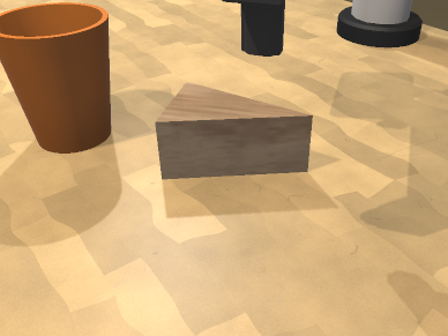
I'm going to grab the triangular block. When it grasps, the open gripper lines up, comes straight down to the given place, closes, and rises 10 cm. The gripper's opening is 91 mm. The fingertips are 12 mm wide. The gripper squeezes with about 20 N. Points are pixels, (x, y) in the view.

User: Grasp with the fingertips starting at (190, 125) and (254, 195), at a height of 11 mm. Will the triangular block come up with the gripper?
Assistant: No.
